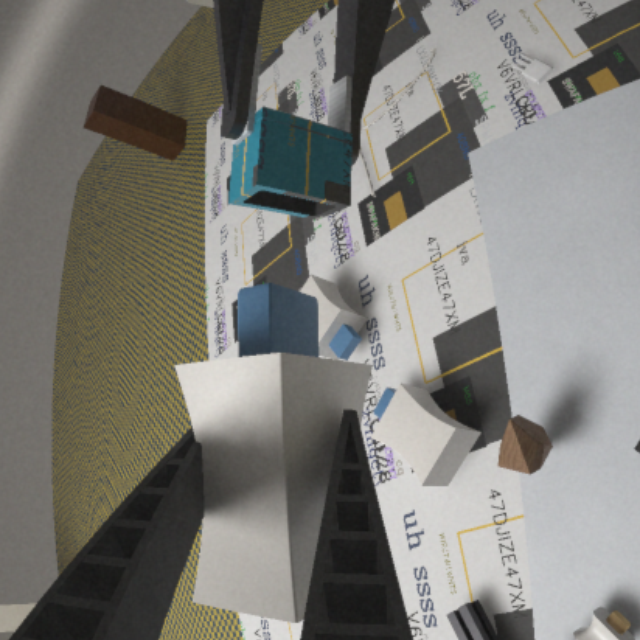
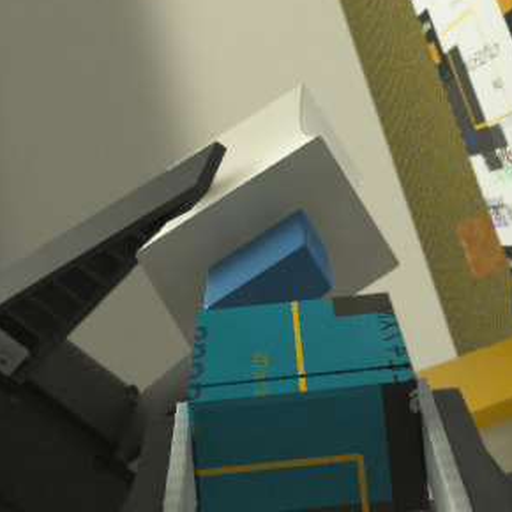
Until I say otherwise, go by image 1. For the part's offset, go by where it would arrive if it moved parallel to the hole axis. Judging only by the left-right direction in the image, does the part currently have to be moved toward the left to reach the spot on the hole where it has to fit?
No
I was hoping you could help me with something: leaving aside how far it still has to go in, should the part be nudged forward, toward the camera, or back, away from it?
back
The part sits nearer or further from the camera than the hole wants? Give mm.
Nearer, 6.3 mm.
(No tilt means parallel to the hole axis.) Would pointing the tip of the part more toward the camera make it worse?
No
